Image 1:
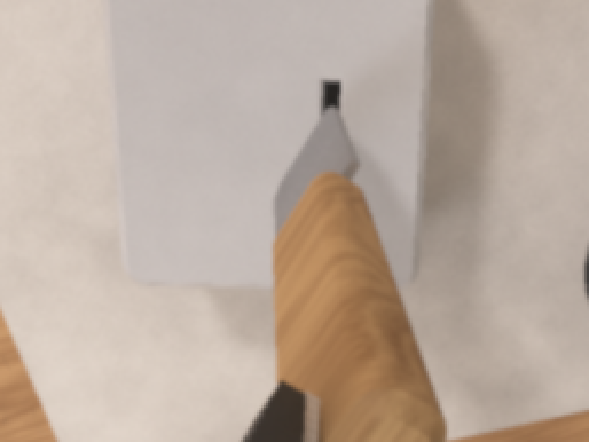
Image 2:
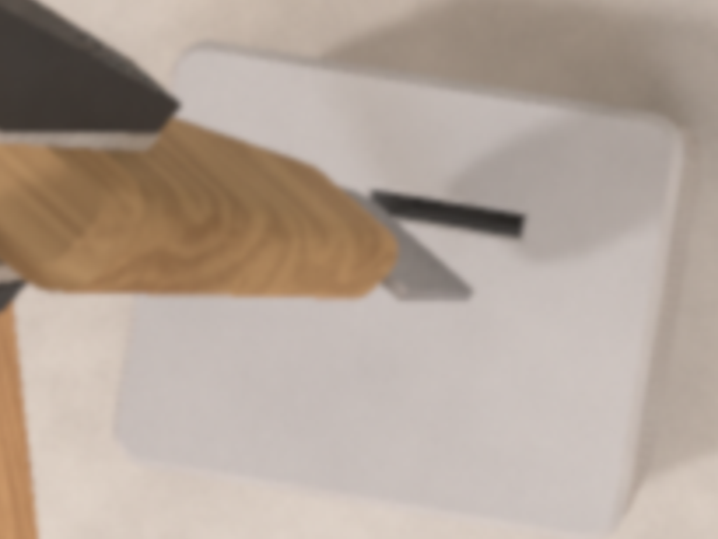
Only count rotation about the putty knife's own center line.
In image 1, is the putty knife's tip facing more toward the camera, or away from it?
Away
